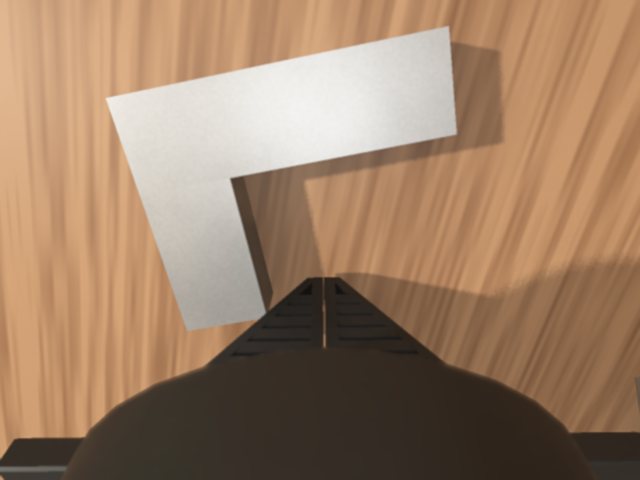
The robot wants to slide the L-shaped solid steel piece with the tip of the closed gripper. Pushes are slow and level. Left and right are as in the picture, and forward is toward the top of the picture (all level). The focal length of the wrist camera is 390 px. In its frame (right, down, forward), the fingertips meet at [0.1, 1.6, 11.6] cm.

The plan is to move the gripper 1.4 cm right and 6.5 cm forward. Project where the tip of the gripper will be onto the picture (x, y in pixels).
[383, 52]

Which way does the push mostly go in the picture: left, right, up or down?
up

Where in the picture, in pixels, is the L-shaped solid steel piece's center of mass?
[260, 164]

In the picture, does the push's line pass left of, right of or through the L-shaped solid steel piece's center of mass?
Right of it

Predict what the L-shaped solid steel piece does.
It slides, and turns counterclockwise by about 30° (seen from above).
